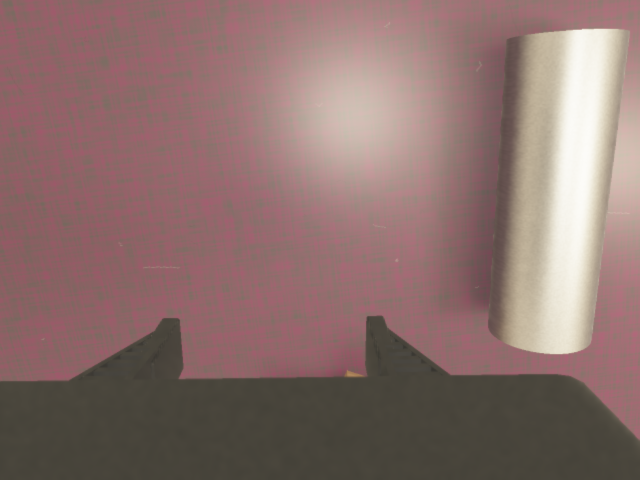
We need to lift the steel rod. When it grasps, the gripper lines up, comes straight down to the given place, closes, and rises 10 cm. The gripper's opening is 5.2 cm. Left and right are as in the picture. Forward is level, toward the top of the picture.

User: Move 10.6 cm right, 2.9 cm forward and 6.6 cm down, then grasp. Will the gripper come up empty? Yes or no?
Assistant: No

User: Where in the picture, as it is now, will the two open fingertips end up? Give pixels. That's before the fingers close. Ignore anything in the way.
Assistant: [485, 196] and [614, 196]

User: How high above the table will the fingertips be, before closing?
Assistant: 1.7 cm

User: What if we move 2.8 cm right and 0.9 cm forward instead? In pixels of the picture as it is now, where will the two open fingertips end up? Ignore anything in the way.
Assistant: [280, 312] and [465, 310]

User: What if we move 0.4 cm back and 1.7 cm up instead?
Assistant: [167, 389] and [372, 386]

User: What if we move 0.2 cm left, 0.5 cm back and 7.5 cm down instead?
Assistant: [219, 273] and [340, 271]

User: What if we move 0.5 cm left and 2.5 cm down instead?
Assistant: [183, 308] and [341, 307]

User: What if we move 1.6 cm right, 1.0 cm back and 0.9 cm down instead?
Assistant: [242, 358] and [412, 355]

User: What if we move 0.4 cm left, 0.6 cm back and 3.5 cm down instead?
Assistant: [194, 313] and [342, 311]

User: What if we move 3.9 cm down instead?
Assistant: [207, 293] and [353, 291]
